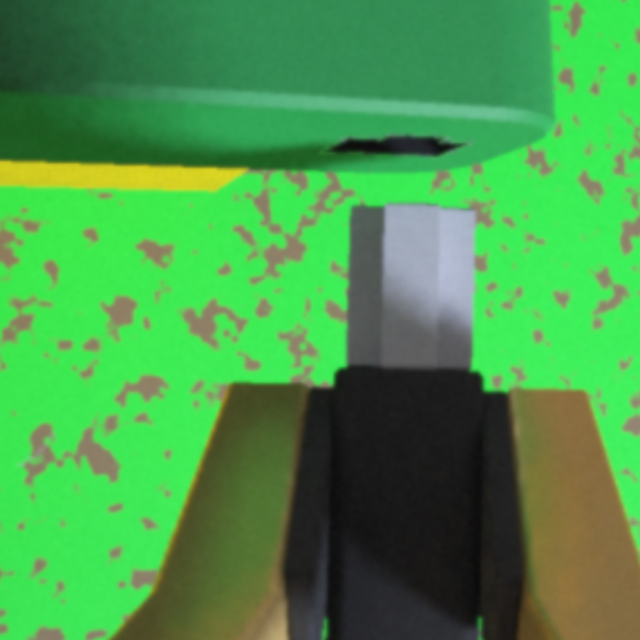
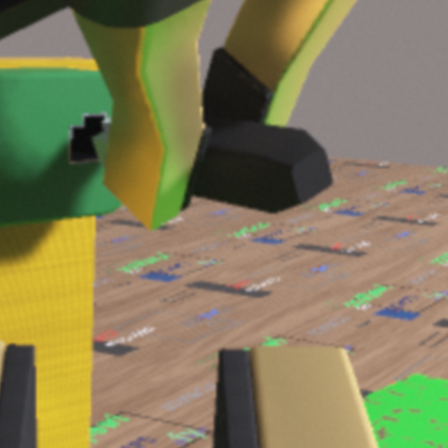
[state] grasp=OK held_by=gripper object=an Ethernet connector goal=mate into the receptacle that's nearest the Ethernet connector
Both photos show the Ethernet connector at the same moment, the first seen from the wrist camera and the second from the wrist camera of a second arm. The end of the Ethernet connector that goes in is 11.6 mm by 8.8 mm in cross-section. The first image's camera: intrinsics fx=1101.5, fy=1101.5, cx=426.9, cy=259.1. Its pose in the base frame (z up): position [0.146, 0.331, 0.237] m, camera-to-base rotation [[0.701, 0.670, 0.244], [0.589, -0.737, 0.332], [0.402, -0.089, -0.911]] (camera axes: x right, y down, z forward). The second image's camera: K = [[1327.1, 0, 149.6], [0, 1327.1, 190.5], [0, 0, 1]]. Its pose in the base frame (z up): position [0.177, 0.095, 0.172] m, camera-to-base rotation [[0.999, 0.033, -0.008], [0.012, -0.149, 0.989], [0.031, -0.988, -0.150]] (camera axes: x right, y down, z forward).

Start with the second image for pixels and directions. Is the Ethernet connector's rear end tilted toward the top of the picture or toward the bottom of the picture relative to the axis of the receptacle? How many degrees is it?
Down, 1 degree
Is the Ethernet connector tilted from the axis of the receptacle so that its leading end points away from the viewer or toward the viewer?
Away
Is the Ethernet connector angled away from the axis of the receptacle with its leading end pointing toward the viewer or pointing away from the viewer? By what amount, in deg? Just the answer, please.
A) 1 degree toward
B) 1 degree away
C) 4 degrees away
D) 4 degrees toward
C
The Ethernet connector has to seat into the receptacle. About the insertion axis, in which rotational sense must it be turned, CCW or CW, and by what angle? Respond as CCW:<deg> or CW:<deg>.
CW:23
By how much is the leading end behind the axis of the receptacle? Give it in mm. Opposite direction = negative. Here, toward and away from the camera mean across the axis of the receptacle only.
+0.9
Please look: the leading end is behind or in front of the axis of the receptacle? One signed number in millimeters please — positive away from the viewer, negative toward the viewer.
+0.9
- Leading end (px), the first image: (412, 211)
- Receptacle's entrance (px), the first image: (395, 147)
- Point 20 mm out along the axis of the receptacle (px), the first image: (402, 355)
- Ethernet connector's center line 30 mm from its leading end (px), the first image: (405, 531)
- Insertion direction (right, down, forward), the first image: [-0.04, -1.00, 0.08]
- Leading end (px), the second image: (117, 140)
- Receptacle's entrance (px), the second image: (93, 142)
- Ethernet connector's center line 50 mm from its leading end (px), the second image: (284, 170)
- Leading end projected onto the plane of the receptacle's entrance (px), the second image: (97, 137)
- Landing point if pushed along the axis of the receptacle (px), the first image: (410, 145)
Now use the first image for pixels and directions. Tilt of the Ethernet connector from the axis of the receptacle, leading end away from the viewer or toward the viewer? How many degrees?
Away, 1 degree
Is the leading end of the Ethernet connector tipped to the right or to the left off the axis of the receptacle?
Right
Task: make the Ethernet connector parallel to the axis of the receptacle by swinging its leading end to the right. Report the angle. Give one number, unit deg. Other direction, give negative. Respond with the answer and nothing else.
-3
